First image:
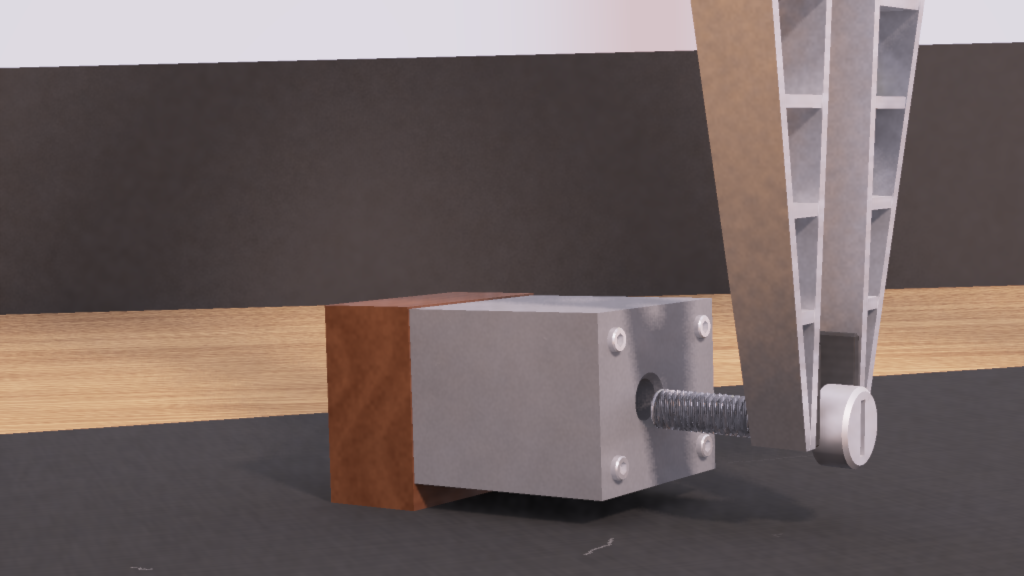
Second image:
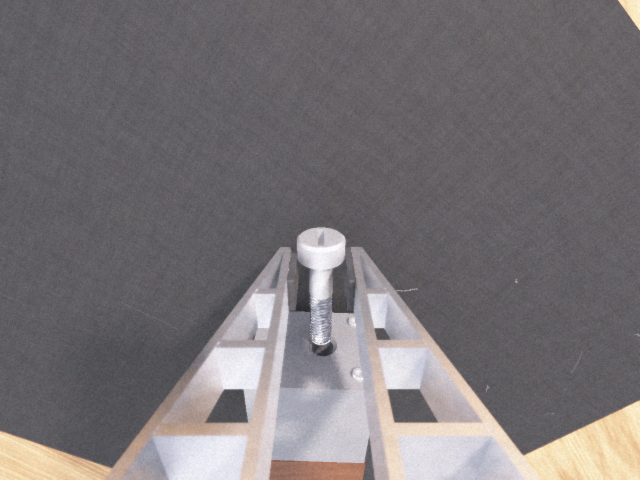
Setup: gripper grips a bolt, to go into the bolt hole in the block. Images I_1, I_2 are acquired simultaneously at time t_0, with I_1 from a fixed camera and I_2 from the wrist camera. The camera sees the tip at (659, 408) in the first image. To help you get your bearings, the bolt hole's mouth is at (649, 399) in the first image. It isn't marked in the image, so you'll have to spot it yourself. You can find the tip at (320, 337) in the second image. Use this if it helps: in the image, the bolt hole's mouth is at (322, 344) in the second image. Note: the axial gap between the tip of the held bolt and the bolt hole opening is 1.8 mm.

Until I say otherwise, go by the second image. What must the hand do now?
Tilt the bolt's tail end 2 degrees closer to the camera, pivoting on its tip. Move the bolt 0.7 mm right and 1.7 mm closer to the camera. Then slide it straight in.
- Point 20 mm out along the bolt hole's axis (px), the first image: (740, 404)
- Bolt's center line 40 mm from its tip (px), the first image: (850, 427)
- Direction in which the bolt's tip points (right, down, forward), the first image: [-0.83, -0.05, 0.56]
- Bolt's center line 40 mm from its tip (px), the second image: (321, 243)
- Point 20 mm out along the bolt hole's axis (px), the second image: (324, 303)
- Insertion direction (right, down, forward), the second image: [-0.03, 0.86, 0.52]
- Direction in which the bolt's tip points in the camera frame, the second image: [0.00, 0.88, 0.48]
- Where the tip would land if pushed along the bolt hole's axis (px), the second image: (320, 341)
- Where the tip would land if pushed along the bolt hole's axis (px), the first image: (651, 408)
